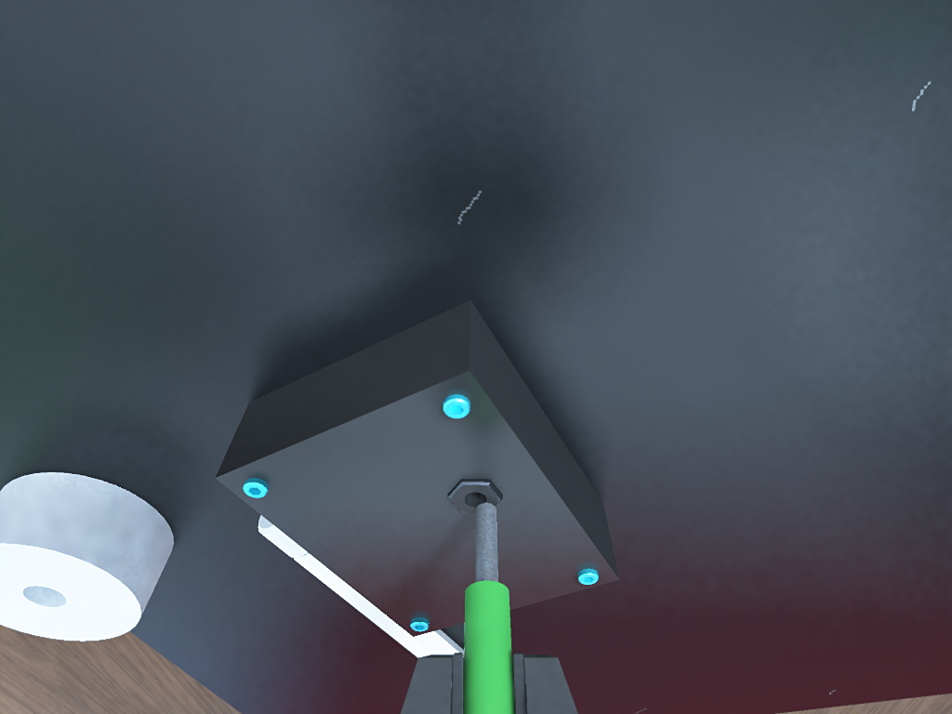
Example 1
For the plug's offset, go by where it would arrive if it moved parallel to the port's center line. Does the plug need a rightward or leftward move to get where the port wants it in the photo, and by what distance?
Leftward, 2 mm
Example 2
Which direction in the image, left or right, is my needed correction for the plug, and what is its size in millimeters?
Left, 2 mm
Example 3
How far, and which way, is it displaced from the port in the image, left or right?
2 mm right
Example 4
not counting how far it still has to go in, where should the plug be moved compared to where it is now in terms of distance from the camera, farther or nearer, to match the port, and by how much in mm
nearer, 2 mm
